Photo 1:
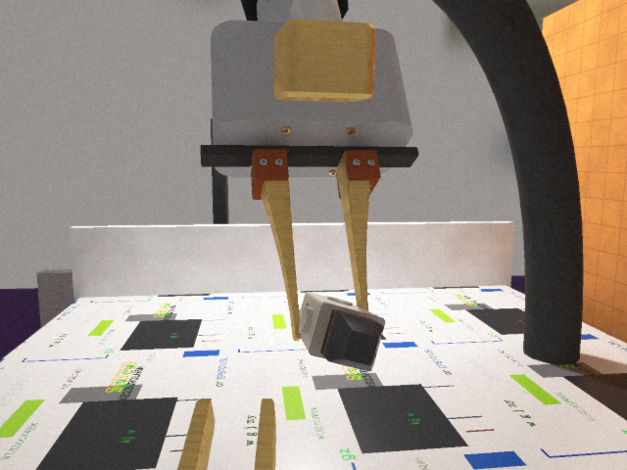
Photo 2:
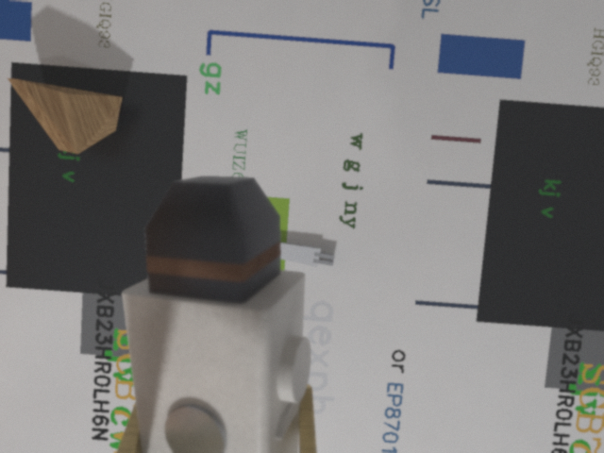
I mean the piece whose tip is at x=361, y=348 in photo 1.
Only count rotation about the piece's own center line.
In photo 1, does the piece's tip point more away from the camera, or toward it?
toward
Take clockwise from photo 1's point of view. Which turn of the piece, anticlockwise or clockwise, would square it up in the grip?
anticlockwise
